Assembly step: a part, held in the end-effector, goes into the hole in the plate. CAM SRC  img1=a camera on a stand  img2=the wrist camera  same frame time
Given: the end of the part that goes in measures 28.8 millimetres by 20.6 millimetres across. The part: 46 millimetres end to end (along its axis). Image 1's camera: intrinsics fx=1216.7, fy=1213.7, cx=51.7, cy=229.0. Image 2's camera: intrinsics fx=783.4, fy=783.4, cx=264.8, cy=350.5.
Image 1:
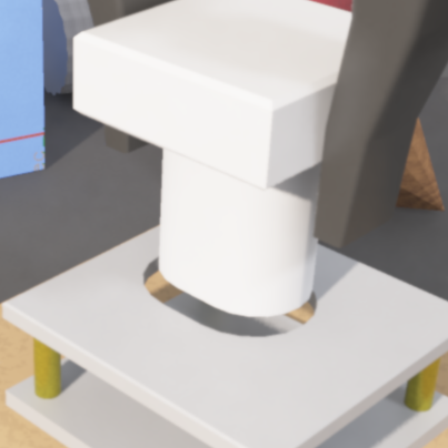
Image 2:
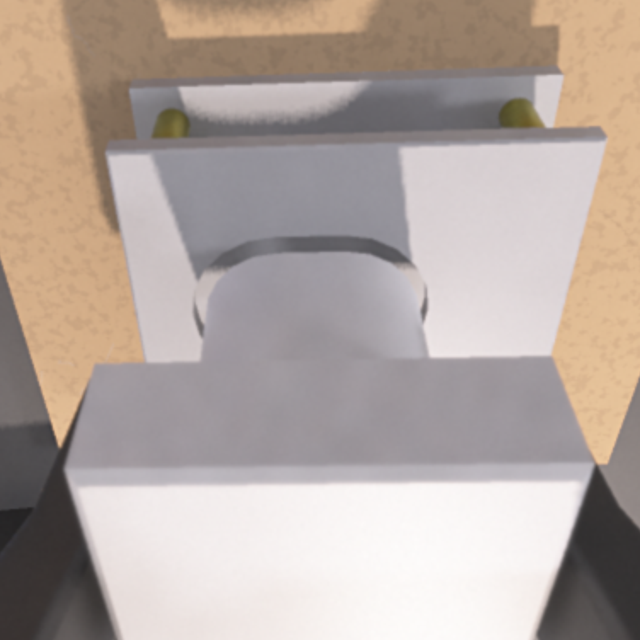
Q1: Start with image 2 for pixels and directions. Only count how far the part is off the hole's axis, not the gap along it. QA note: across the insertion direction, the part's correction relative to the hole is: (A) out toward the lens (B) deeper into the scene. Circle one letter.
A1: B
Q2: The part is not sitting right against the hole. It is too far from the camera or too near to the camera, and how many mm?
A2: Too near to the camera, by 1 mm.
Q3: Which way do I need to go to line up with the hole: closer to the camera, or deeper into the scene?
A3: Deeper into the scene.
